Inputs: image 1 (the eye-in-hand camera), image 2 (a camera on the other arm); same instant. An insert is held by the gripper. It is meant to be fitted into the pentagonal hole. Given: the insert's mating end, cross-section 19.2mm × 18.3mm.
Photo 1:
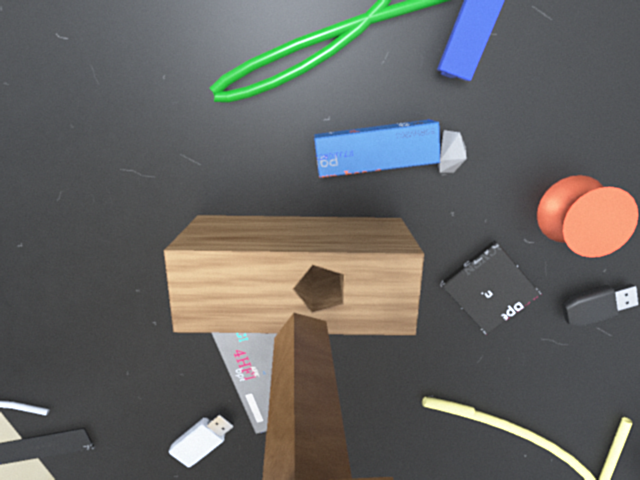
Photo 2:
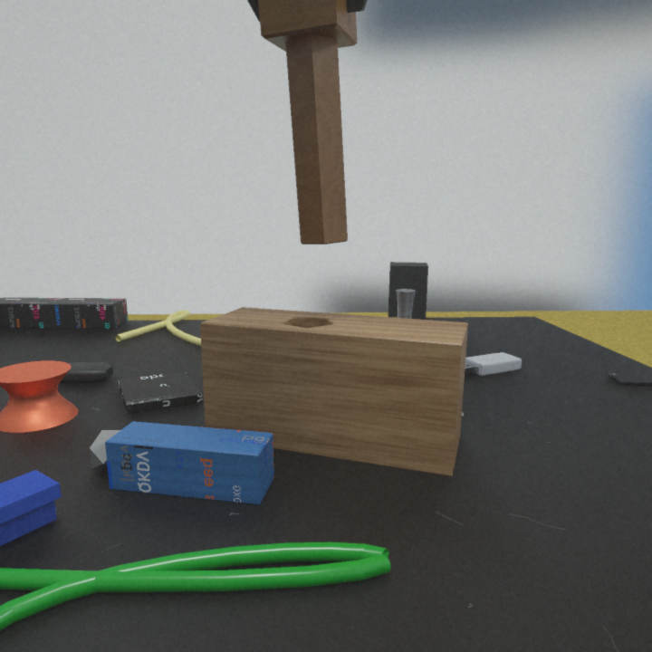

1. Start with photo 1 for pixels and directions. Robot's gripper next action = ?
Tilt the insert's back end 3° left and 3° away from the camera, pivoting on its tip. Shift the insert 6 mm right and 2 mm towards the camera. Then slide it straight in.
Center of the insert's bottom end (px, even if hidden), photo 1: (303, 335)
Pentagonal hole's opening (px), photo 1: (320, 289)
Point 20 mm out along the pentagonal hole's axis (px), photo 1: (321, 312)
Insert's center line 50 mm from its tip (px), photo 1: (307, 441)
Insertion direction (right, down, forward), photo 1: [0.00, -0.34, 0.94]
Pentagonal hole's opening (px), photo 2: (308, 321)
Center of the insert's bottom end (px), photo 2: (324, 242)
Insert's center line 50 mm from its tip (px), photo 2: (315, 111)
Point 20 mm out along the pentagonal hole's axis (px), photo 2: (308, 275)
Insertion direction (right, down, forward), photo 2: [-0.01, 0.97, 0.24]
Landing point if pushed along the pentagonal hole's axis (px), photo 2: (323, 322)
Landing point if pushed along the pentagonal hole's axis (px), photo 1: (305, 293)
